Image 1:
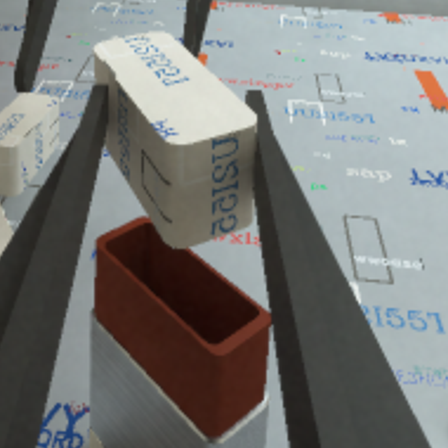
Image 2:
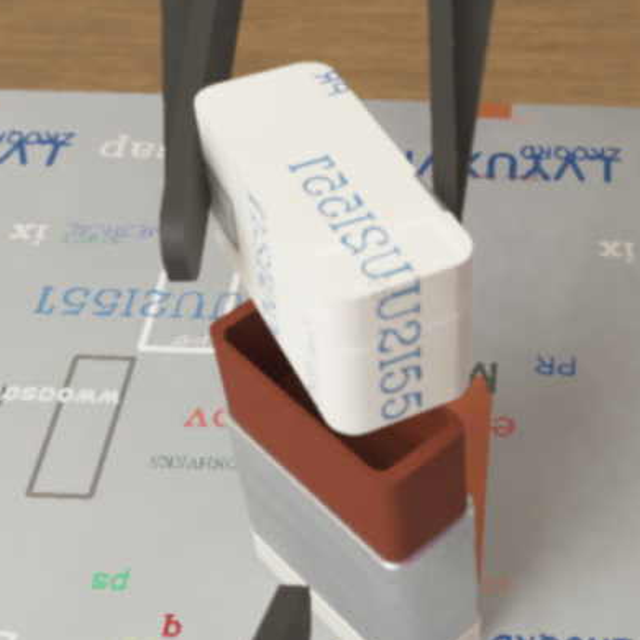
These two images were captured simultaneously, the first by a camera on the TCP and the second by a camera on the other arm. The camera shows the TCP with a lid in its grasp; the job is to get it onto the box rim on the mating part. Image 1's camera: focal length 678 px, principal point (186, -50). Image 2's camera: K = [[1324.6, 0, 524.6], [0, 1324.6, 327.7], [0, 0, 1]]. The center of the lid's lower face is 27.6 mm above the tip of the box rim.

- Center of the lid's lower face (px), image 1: (168, 171)
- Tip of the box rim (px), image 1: (177, 276)
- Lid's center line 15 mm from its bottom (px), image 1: (167, 123)
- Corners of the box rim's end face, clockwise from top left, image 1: (91, 240), (145, 213), (276, 318), (218, 359)
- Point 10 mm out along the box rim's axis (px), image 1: (178, 245)
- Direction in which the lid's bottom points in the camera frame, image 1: [0.00, 0.95, 0.31]
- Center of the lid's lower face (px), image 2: (335, 303)
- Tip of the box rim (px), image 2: (332, 375)
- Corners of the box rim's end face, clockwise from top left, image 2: (202, 328), (286, 275), (471, 426), (386, 491)
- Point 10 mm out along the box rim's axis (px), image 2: (327, 340)
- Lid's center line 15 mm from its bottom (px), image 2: (330, 235)
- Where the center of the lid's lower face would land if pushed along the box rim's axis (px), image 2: (350, 406)
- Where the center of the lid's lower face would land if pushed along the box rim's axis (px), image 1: (165, 256)
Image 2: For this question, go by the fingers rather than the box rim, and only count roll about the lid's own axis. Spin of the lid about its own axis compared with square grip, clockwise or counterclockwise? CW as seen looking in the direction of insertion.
Counterclockwise
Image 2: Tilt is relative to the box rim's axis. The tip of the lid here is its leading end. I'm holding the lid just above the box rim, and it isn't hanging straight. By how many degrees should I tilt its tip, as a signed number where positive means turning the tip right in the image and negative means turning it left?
3°
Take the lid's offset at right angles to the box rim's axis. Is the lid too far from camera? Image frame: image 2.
No
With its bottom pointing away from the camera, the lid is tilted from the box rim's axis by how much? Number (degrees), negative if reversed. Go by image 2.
-3
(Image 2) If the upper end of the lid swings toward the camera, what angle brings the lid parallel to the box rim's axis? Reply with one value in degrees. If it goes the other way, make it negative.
3
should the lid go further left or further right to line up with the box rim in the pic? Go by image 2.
further left
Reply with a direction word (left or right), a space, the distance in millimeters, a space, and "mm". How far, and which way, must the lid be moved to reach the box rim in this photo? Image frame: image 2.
left 2.4 mm
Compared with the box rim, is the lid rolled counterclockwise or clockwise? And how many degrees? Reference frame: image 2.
16° clockwise
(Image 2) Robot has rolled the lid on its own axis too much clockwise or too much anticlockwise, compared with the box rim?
clockwise
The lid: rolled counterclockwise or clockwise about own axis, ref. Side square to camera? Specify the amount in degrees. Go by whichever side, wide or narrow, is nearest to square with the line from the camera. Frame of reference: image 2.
21° counterclockwise
